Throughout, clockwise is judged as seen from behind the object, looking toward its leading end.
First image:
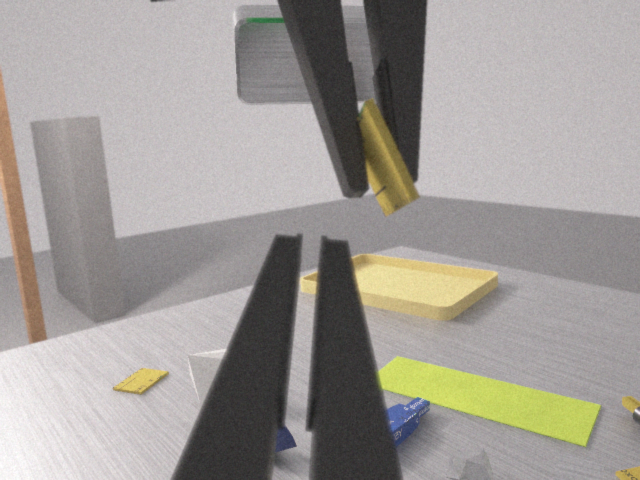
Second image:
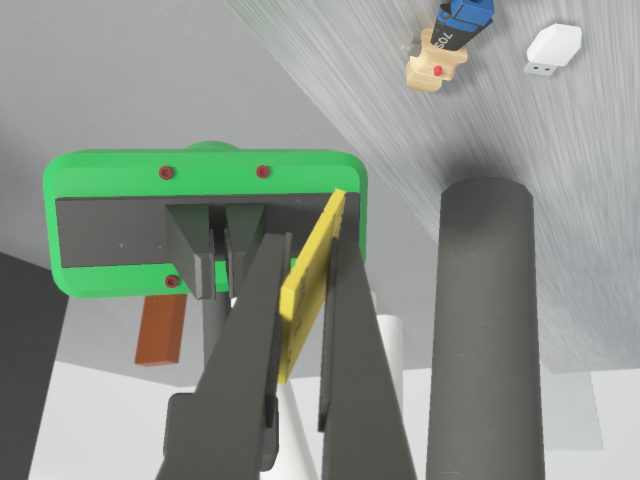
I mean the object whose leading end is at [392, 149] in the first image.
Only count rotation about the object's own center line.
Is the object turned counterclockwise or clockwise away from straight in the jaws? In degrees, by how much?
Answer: clockwise, 18°
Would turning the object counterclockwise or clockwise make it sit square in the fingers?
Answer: counterclockwise
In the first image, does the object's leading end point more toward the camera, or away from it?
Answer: toward
